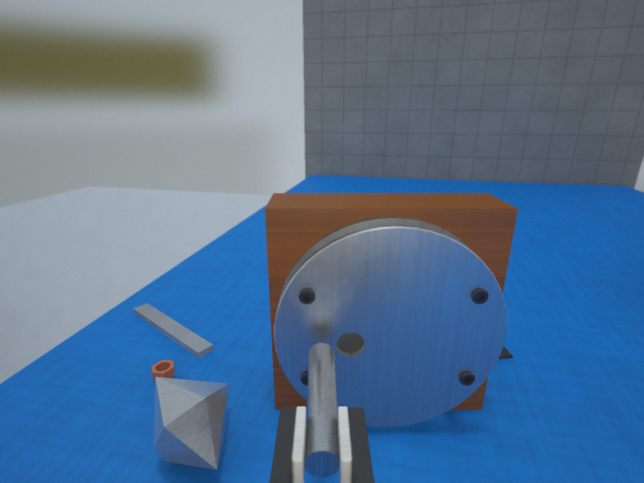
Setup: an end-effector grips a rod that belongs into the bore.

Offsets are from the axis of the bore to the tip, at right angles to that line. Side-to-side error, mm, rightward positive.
-10.4 mm
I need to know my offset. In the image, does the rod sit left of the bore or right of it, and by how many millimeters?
Left of it, 10.4 mm
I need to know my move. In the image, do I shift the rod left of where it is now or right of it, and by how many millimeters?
Right of it, 10.4 mm
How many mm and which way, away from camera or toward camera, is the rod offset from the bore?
2.1 mm toward the camera.
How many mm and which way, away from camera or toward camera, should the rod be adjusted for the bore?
2.1 mm away from the camera.
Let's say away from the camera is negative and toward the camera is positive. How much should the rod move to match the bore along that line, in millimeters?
-2.1 mm
